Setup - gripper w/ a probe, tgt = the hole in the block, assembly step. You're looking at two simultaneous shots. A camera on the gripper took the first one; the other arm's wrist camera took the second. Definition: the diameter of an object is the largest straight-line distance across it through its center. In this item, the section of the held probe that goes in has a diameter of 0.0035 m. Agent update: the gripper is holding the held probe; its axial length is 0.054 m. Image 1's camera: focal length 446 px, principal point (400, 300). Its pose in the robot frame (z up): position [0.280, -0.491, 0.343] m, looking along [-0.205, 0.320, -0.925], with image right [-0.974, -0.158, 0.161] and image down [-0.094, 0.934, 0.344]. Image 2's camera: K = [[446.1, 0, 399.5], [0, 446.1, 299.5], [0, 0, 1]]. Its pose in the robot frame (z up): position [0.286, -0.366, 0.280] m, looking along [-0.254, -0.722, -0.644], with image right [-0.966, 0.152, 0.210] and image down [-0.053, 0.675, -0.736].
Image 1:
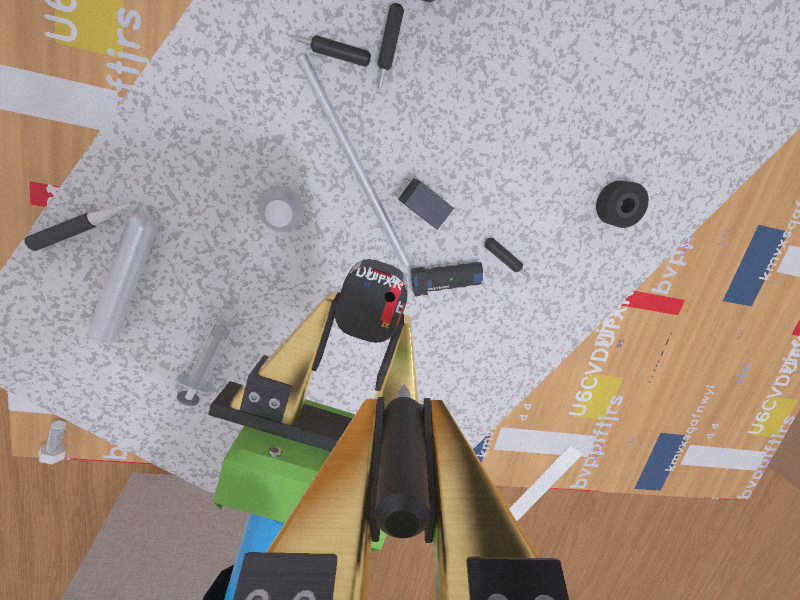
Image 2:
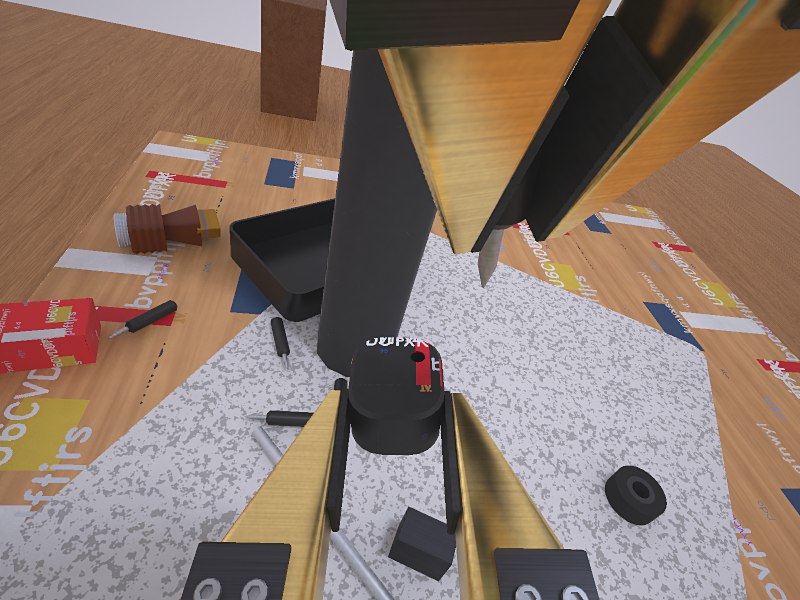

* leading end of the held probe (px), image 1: (404, 385)
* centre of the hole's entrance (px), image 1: (389, 297)
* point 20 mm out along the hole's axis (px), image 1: (387, 314)
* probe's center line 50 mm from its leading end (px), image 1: (402, 509)
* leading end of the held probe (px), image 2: (483, 287)
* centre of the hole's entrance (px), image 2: (417, 356)
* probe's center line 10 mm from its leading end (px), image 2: (491, 242)
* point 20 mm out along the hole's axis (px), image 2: (421, 298)
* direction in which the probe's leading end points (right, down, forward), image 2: [-0.02, 0.76, 0.65]
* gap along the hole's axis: 35.1 mm
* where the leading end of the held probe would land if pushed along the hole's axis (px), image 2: (462, 401)
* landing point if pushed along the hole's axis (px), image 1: (404, 341)
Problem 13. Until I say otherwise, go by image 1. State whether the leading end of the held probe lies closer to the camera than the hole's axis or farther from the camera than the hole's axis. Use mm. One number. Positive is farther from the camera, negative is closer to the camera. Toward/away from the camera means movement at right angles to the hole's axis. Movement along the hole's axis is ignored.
16.4
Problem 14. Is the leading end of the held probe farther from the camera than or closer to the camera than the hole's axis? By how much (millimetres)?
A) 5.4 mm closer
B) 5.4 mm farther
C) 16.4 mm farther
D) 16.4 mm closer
C
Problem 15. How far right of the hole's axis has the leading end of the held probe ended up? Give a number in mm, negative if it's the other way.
6.5
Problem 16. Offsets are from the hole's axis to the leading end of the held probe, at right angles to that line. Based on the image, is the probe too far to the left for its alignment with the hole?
No
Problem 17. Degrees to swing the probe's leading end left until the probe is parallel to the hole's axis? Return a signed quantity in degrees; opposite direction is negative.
0
